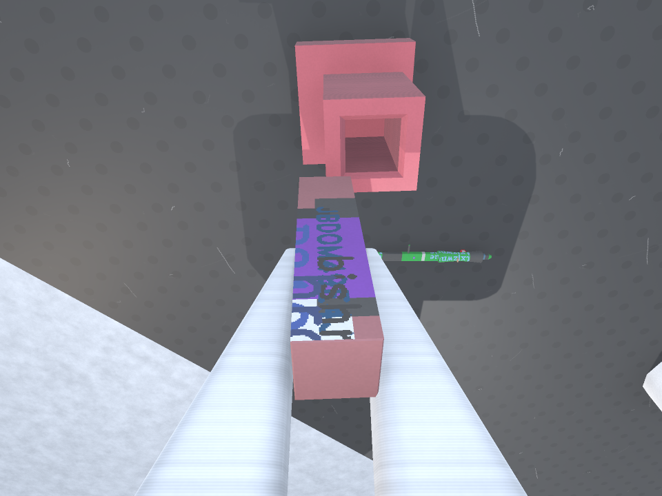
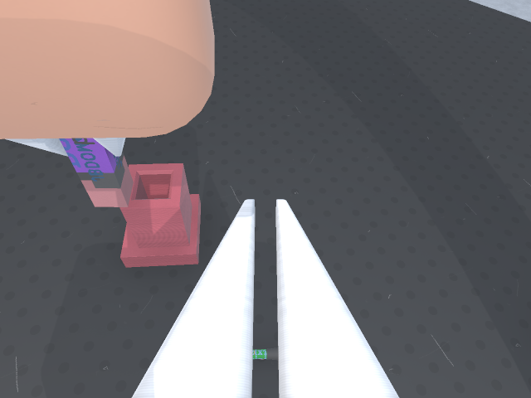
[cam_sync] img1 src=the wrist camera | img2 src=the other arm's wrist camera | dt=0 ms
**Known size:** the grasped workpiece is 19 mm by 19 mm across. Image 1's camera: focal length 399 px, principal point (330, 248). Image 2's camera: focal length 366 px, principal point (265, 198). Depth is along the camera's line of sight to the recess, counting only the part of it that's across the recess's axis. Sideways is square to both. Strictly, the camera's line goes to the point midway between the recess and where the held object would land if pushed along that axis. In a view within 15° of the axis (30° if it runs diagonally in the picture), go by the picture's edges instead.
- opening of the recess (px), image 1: (372, 148)
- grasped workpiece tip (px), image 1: (325, 199)
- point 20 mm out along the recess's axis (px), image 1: (378, 167)
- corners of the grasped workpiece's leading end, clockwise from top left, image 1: (299, 176), (350, 175), (349, 220), (301, 221)
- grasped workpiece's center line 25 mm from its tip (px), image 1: (327, 233)
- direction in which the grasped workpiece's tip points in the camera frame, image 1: [-0.04, -0.55, 0.83]
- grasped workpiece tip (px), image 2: (114, 194)
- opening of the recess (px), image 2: (153, 184)
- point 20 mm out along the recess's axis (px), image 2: (146, 163)
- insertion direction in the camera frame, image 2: [-0.04, 0.61, 0.79]
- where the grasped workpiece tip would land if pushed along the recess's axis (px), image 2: (119, 204)
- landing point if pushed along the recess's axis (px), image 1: (325, 187)
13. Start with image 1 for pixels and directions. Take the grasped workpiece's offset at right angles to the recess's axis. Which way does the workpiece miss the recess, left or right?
left
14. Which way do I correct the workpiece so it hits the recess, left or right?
right
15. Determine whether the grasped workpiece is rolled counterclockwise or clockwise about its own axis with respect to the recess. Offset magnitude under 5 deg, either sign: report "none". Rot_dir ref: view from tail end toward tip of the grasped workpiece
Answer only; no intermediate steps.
none
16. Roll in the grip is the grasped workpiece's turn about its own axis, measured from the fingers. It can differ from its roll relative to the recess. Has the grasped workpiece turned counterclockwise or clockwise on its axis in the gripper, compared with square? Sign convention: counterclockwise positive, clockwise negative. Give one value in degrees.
0
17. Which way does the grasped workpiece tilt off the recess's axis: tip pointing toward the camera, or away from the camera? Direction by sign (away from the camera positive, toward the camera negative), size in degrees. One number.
-1
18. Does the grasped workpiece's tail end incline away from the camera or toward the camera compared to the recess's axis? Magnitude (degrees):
away, 1 deg
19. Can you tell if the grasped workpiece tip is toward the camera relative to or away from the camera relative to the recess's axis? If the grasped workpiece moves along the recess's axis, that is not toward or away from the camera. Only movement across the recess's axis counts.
away
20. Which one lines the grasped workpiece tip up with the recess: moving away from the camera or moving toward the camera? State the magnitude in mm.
toward, 13.6 mm
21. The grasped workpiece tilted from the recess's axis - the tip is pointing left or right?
left
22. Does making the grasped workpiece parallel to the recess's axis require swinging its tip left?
no
